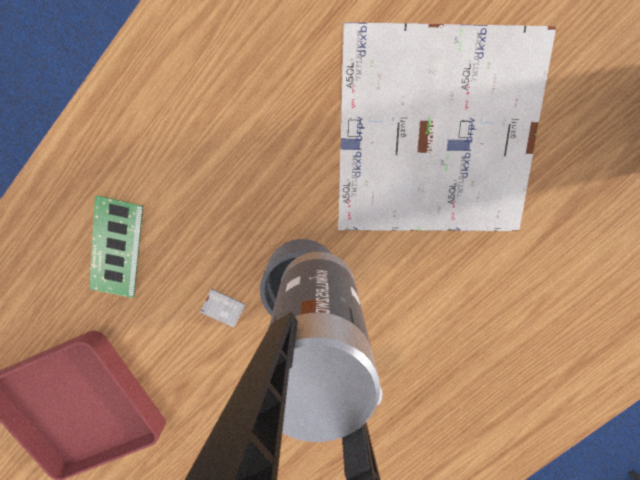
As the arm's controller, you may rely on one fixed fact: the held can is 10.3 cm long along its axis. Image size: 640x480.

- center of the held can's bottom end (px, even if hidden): (318, 285)
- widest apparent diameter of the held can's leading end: 67 px
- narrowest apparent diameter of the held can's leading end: 61 px
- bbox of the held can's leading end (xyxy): [284, 253, 351, 315]
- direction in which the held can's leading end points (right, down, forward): [0.00, -0.29, 0.96]
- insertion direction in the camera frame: [-0.02, -0.28, 0.96]
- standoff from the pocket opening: 11.6 mm
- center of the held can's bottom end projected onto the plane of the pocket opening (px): (317, 278)
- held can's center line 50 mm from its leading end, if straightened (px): (319, 322)
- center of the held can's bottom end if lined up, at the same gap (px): (300, 298)
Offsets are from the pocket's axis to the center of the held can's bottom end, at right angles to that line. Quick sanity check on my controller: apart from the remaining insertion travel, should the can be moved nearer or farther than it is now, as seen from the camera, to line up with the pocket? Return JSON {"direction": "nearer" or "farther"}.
{"direction": "farther"}
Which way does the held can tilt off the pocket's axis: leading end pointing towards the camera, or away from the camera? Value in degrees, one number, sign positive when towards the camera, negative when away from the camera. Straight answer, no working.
+1.2
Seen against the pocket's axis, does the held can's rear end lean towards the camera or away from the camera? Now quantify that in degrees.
away, 1.2°
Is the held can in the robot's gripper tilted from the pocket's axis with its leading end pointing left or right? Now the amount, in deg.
right, 1.2°
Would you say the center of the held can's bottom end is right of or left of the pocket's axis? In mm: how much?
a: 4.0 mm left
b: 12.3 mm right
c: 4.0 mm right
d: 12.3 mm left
b
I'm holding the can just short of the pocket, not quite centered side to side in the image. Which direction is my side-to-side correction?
Leftward.
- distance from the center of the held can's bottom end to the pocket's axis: 16.1 mm
